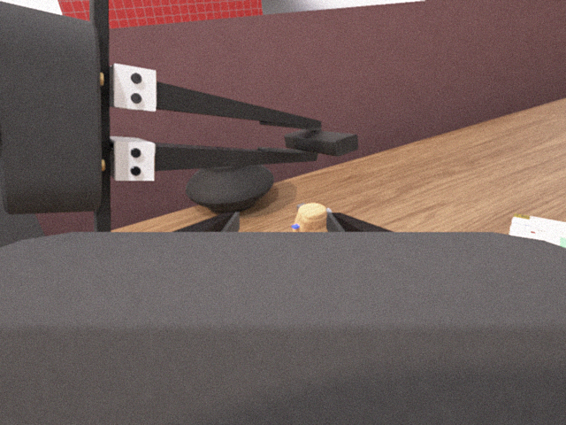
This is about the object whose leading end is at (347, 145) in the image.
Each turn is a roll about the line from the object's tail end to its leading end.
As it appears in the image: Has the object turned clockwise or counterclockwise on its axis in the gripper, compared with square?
counterclockwise
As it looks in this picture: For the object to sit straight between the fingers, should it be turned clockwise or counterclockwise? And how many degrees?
18 degrees clockwise
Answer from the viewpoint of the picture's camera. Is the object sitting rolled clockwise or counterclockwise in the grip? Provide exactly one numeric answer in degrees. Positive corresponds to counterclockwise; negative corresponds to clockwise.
18
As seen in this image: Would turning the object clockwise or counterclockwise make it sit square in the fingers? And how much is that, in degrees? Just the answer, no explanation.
18 degrees clockwise
